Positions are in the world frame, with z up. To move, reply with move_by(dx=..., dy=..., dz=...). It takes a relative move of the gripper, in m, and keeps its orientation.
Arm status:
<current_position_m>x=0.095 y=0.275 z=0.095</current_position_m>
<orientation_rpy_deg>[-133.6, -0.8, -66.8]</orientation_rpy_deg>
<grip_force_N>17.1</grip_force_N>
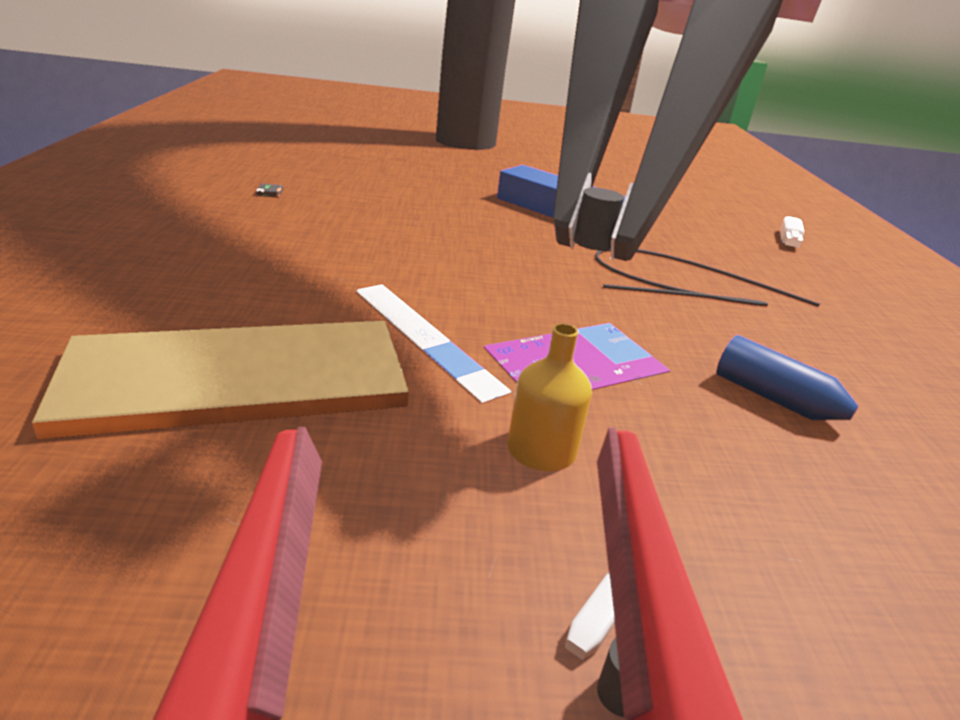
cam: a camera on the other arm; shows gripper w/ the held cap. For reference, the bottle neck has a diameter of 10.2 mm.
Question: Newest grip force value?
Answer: 17.1 N

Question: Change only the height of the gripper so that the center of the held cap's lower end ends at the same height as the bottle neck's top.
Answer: move_by(dx=0.000, dy=0.000, dz=-0.035)
